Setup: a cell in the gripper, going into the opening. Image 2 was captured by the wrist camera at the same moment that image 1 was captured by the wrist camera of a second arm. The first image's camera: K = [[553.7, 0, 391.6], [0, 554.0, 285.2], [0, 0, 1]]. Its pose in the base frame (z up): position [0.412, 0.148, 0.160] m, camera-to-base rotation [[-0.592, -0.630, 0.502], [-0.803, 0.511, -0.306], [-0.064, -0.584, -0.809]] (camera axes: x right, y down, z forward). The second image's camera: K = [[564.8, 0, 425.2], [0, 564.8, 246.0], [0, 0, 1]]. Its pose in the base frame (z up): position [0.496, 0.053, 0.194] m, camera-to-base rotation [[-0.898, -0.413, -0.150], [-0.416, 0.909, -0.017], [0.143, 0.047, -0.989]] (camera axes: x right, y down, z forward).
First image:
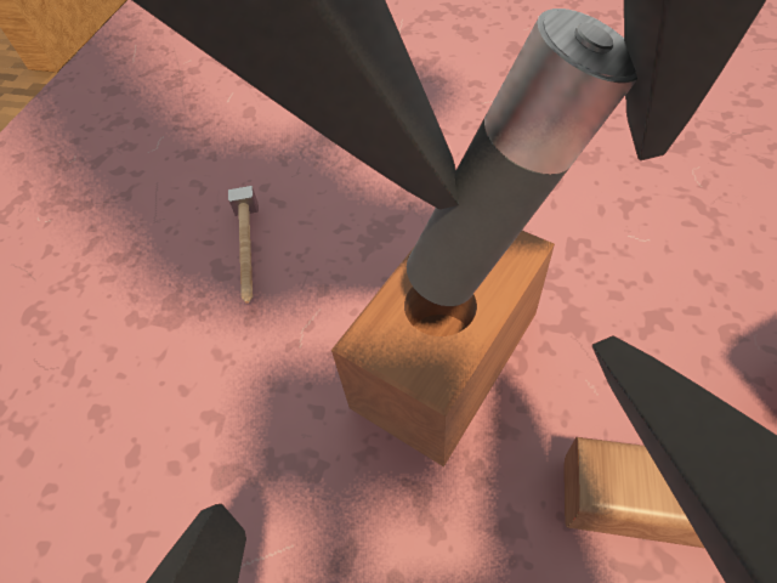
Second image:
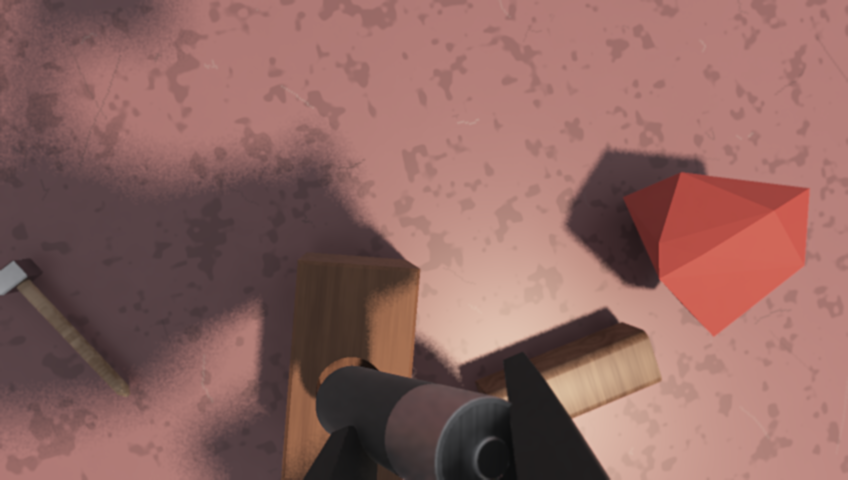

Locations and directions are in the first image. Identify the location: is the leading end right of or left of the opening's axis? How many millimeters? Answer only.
0.0 mm
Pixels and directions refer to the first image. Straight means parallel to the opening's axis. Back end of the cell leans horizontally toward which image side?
Right
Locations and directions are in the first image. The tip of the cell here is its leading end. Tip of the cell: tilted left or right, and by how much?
Left by 21°
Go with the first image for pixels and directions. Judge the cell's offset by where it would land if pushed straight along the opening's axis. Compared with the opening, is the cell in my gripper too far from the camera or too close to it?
It's too far from the camera.
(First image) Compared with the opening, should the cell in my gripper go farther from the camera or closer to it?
It should go closer to the camera.
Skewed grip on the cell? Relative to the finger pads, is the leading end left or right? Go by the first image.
left
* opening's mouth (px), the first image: x=440, y=305
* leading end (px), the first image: x=440, y=275
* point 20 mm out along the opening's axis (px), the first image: x=440, y=257
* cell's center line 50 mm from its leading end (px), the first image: x=542, y=117
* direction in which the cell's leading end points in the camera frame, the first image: [-0.29, 0.54, 0.79]
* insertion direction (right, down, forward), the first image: [0.06, 0.58, 0.81]
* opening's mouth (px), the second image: x=350, y=391
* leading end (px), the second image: x=349, y=401
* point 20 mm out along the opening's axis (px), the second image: x=351, y=416
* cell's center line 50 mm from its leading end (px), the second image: x=442, y=438
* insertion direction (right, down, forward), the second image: [-0.14, -0.05, 0.99]
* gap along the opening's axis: 11.7 mm
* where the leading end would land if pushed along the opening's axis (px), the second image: x=349, y=388
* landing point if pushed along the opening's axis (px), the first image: x=440, y=301
